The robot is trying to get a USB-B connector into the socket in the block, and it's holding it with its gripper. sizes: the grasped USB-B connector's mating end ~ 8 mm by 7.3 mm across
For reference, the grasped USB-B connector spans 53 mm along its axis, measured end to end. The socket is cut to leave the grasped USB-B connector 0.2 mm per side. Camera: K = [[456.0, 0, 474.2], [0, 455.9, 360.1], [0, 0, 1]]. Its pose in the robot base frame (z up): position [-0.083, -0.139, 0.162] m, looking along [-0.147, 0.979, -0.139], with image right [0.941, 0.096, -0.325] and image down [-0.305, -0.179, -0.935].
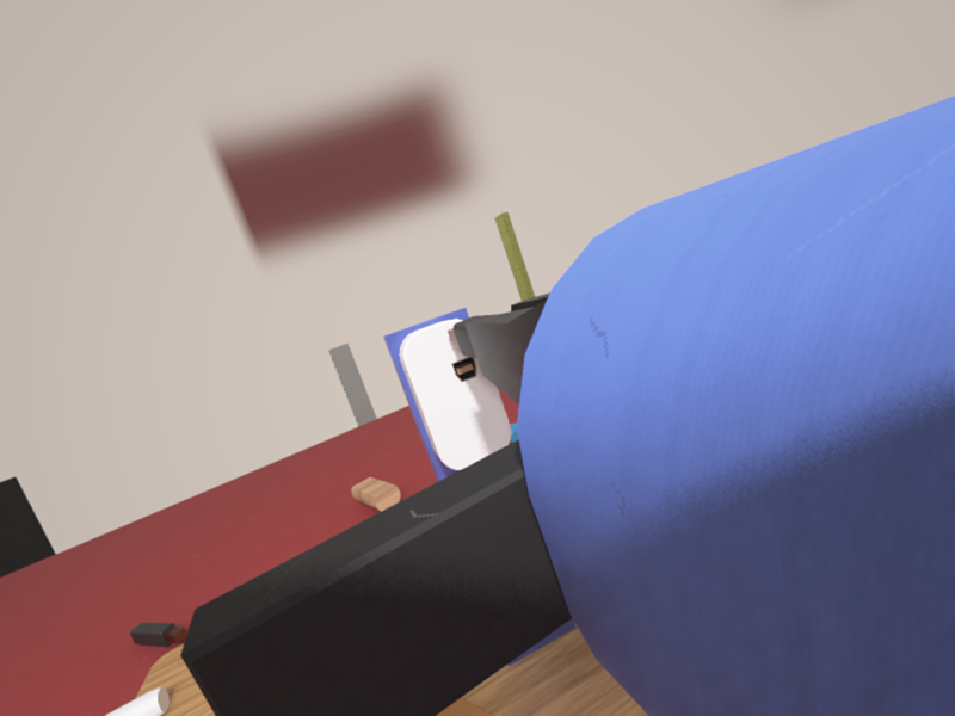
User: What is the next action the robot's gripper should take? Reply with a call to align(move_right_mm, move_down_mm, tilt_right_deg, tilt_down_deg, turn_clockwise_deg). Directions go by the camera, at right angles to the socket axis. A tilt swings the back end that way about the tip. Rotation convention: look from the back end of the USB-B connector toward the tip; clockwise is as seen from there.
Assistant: align(3.5, 13.2, -4, -1, 1)

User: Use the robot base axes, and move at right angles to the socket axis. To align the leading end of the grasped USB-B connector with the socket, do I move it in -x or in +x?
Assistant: -x

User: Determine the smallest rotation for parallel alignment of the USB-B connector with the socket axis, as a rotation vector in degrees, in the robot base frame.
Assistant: [-2, -1, -3]

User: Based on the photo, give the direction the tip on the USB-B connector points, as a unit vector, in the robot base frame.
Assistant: [-0.44, 0.90, 0.04]

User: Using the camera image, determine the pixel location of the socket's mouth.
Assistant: (465, 369)

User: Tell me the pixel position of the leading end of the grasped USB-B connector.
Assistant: (459, 335)

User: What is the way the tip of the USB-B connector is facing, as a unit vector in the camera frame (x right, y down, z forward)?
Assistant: [-0.34, -0.07, 0.94]

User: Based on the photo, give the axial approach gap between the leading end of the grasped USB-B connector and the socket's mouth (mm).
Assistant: 3.9 mm

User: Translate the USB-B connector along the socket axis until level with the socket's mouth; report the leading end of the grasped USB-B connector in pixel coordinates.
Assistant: (456, 335)
